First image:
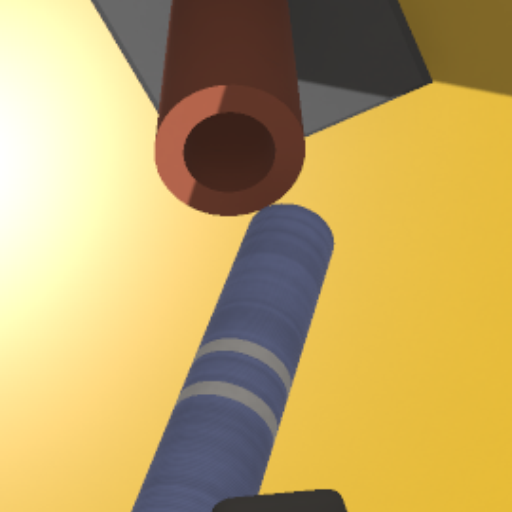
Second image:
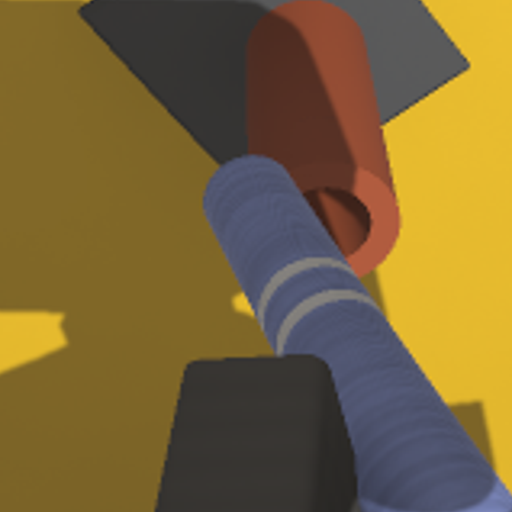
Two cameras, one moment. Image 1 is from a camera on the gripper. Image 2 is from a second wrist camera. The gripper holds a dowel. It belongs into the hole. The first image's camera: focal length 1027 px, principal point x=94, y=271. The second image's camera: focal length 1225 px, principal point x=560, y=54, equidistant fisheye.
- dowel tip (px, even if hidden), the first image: x=291, y=235
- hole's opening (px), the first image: x=229, y=153
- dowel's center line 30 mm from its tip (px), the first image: x=202, y=484
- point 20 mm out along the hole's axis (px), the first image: x=229, y=282
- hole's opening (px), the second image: x=325, y=225
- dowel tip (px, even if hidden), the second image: x=247, y=196
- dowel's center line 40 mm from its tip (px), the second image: x=420, y=483
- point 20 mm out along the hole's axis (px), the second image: x=344, y=374
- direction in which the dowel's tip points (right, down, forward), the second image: [-0.46, -0.33, 0.82]
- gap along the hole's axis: 3 mm
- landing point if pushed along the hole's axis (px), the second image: x=247, y=174
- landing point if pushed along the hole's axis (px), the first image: x=289, y=216
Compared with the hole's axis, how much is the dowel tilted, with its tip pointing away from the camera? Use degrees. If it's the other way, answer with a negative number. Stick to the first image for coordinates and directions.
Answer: -4
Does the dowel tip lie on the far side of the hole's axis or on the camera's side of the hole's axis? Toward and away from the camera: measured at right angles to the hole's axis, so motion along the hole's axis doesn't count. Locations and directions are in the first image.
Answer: far side
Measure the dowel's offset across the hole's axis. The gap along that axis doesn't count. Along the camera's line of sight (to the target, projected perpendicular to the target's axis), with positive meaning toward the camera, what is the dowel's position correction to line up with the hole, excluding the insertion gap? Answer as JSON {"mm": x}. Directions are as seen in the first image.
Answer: {"mm": 7}
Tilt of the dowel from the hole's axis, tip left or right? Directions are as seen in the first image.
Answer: right
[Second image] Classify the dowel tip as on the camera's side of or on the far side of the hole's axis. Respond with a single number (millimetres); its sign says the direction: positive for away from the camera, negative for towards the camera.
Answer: -6
